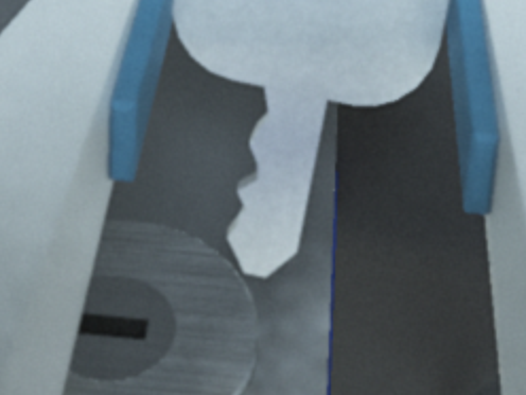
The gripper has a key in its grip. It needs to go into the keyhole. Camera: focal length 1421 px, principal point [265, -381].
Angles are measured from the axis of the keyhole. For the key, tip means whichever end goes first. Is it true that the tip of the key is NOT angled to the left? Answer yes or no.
no
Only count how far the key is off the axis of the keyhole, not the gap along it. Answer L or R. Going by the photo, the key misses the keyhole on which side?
R
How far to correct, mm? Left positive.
14.0 mm
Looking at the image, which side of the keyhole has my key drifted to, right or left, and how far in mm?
Right, 14.0 mm
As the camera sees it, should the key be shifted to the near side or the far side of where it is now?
the far side
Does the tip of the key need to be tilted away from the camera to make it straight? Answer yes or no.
yes
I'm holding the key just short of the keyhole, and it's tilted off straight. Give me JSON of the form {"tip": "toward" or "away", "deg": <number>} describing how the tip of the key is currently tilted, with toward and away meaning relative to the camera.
{"tip": "toward", "deg": 20}
